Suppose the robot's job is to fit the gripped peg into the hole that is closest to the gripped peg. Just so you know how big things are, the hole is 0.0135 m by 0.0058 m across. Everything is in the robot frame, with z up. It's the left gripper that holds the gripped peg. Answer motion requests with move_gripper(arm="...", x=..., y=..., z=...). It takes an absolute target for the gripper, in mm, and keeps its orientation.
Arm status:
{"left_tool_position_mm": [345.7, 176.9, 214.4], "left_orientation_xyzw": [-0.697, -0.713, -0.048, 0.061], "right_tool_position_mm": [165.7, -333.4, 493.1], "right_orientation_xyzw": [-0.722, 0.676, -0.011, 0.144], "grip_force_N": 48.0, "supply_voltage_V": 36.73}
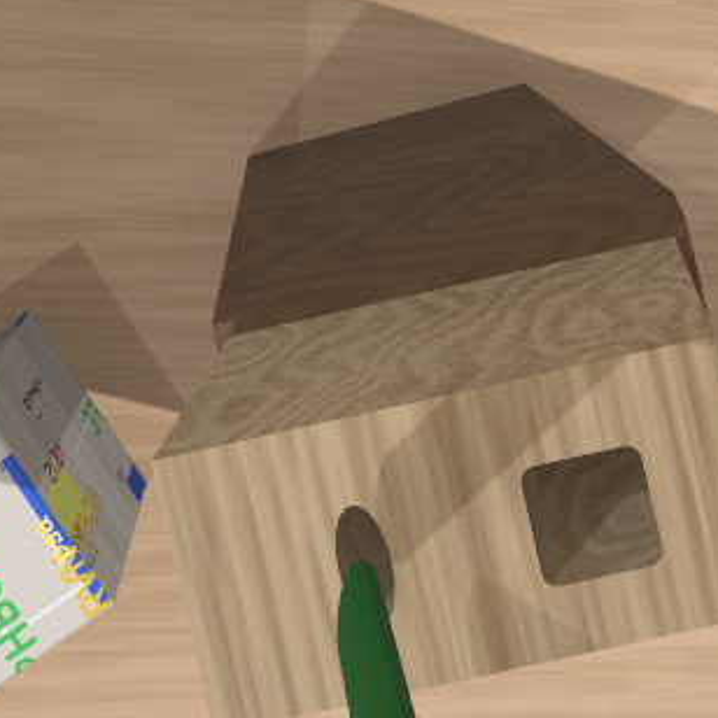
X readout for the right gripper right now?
165.7

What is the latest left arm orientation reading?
[-0.697, -0.713, -0.048, 0.061]
